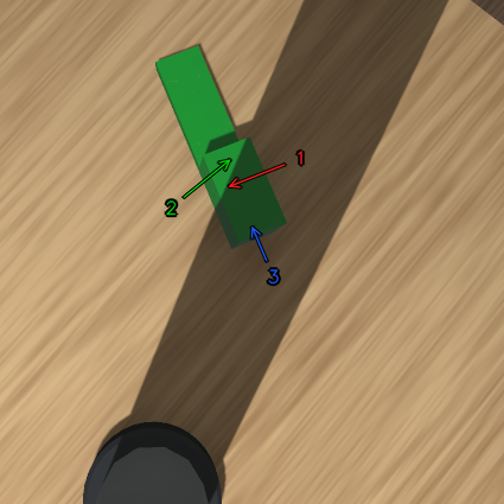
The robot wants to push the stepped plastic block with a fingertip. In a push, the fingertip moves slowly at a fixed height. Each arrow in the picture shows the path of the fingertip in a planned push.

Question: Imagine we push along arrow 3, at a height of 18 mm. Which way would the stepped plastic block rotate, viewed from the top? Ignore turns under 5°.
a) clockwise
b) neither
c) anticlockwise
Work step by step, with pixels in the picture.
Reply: The push goes from [266, 261] to [252, 227].
In the picture, it goes mostly up.
The center of mass is at [228, 171].
The push's line passes through the center of mass.
Pushing up, through the center of mass, slides it with almost no turn.
Answer: b
